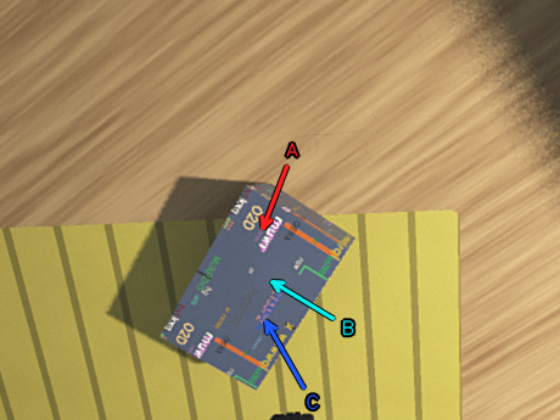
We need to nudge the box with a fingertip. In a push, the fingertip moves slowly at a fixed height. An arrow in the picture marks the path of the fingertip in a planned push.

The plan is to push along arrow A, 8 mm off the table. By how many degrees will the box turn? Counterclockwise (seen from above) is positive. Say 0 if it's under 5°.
14

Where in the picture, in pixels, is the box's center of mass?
(263, 284)

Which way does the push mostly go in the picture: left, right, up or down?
down
